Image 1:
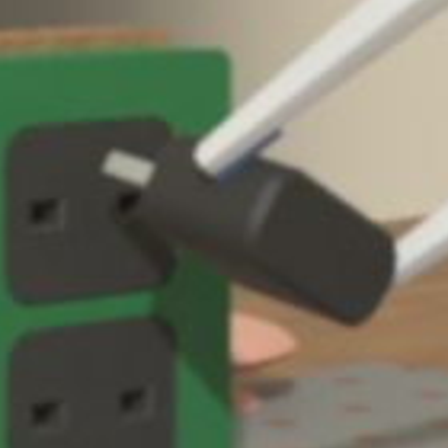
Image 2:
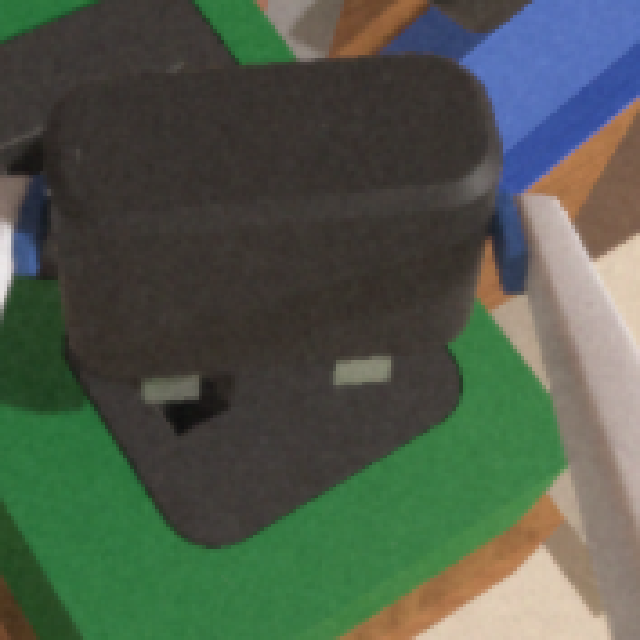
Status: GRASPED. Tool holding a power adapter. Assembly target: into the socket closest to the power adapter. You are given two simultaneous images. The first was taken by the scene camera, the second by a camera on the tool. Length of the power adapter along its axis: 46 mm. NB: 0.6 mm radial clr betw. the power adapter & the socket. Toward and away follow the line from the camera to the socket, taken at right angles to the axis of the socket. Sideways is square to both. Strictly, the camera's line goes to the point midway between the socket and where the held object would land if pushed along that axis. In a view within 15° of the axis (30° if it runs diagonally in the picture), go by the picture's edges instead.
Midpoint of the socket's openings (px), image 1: (91, 210)
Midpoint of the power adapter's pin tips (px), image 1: (149, 188)
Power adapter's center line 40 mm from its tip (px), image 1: (304, 242)
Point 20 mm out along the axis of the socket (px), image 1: (160, 218)
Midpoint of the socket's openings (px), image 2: (265, 362)
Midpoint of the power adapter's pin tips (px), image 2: (264, 378)
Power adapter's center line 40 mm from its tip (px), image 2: (271, 168)
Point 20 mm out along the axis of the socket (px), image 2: (297, 288)
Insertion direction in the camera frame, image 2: [-0.16, 0.53, 0.83]
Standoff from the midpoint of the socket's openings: 10 mm
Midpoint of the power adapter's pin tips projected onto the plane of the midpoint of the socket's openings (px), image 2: (248, 413)
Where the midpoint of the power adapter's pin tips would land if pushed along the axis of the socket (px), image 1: (113, 184)
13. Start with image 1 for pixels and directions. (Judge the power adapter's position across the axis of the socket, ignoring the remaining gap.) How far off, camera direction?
5 mm too far from the camera.
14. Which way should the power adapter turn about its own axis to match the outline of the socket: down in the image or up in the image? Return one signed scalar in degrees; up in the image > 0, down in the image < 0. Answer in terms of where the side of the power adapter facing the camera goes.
-27.8
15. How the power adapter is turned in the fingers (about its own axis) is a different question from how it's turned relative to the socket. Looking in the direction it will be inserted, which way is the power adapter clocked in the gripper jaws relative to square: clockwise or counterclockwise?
Counterclockwise
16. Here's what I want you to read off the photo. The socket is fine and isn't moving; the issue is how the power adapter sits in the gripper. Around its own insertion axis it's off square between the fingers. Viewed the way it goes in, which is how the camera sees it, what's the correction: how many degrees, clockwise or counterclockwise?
8.6 degrees clockwise
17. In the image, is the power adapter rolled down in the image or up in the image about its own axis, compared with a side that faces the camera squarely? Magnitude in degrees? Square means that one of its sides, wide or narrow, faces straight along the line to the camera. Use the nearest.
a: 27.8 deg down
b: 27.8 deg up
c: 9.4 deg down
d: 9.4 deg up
d
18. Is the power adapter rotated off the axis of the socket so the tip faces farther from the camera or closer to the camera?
Closer
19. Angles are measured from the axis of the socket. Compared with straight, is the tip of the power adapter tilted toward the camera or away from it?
The tip is tilted 6.0° toward the camera.
